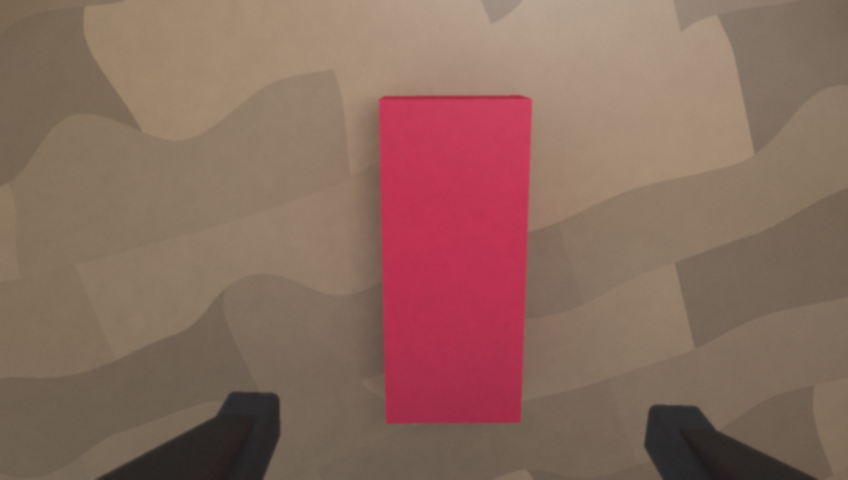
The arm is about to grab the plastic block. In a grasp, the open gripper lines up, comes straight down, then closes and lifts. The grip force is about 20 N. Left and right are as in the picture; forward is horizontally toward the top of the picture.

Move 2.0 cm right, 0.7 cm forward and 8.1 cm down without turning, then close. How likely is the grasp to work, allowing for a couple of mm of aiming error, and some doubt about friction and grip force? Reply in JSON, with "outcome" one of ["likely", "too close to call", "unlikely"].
{"outcome": "unlikely"}

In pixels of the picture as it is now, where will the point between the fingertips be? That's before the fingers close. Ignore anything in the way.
(514, 265)

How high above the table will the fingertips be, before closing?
0.8 cm

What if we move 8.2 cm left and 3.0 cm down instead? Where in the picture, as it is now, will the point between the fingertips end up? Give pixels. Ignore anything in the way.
(113, 355)

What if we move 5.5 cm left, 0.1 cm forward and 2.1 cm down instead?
(212, 370)

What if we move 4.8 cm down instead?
(453, 327)

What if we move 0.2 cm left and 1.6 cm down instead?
(452, 383)

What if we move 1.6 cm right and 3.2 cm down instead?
(520, 352)

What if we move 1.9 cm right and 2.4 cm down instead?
(537, 366)

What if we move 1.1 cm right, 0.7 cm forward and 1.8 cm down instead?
(510, 348)
